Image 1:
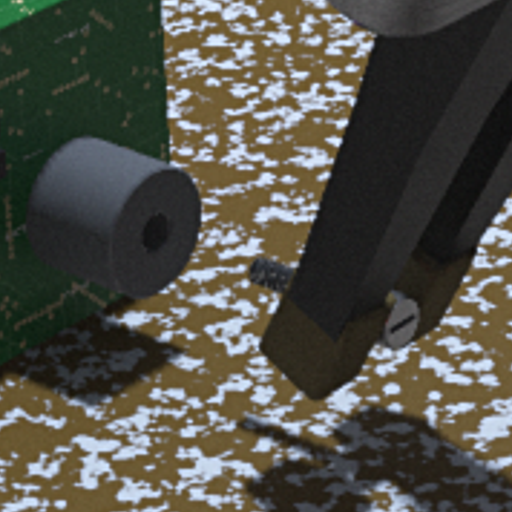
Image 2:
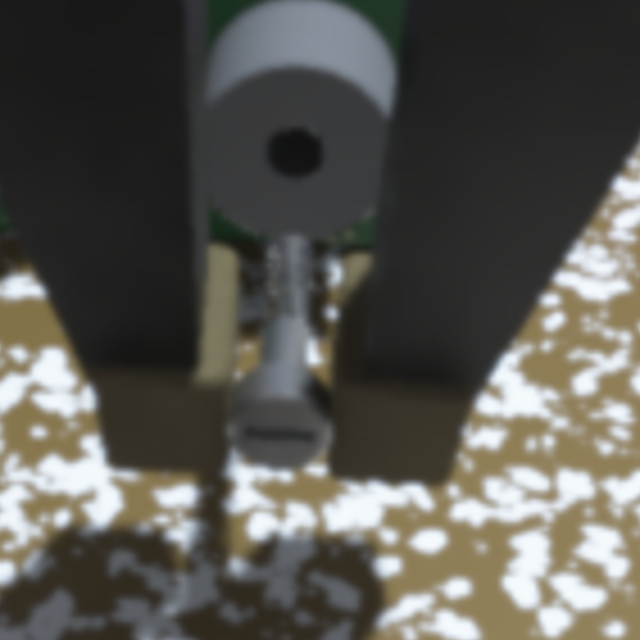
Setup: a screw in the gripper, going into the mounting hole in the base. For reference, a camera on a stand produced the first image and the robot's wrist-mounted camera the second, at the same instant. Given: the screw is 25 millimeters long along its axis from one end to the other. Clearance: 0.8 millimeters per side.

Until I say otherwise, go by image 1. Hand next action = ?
It's lined up and straight, so slide it straight in.
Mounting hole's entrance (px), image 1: (157, 233)
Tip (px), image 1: (257, 269)
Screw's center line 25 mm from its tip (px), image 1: (399, 322)
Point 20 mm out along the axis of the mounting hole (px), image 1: (265, 273)
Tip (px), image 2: (290, 255)
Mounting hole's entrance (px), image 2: (296, 155)
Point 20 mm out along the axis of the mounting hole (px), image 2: (289, 264)
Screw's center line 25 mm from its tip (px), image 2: (279, 430)
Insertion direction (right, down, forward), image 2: [-0.01, -0.72, 0.70]
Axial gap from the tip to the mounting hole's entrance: 18.6 mm
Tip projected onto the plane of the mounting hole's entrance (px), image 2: (296, 154)
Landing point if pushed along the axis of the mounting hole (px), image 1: (157, 232)
